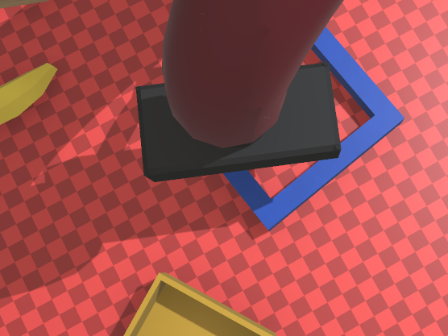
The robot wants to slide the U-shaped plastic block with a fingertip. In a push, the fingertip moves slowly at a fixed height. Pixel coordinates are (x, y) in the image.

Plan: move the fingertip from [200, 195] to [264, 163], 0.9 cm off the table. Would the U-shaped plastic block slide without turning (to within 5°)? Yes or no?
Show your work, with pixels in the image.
In the image, it goes mostly right.
The center of mass is at [306, 138].
The push's line passes through the center of mass.
Pushing right, through the center of mass, slides it with almost no turn.
Answer: Yes
